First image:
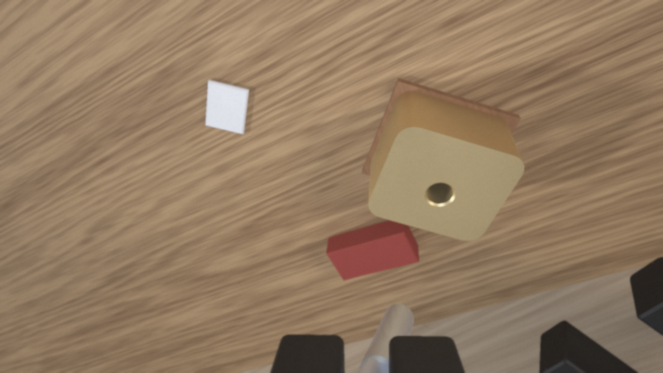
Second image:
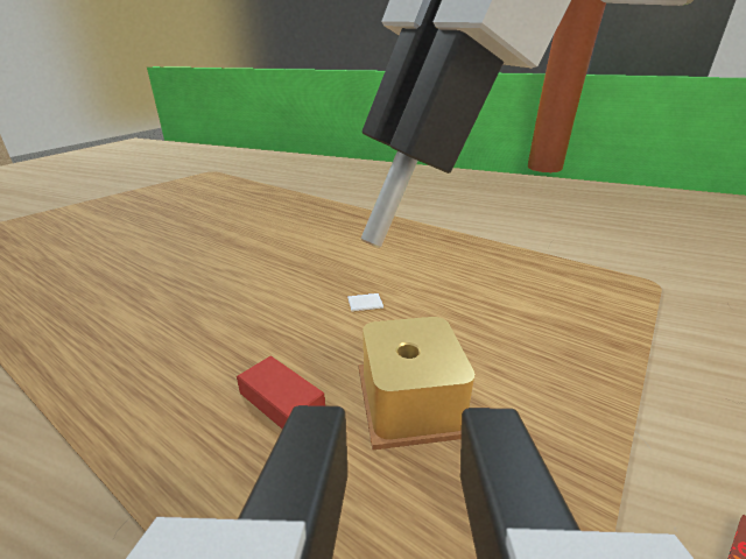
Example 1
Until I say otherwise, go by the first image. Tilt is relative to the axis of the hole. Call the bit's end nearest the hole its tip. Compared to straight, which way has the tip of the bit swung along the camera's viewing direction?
Away from the camera
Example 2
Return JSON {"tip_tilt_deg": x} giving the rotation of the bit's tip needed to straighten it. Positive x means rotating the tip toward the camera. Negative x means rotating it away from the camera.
{"tip_tilt_deg": 32.2}
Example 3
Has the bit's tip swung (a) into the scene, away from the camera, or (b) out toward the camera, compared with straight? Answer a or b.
a
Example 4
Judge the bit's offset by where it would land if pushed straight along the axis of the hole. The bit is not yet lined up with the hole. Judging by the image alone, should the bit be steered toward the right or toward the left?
Toward the right
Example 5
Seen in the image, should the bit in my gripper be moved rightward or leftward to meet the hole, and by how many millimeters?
Rightward, 15 mm
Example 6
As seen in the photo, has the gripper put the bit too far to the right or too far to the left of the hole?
It has put it too far to the left.
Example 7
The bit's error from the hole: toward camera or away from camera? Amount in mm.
Away from camera, 9 mm.
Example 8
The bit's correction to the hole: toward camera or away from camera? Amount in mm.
Toward camera, 9 mm.
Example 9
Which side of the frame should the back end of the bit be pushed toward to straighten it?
Right
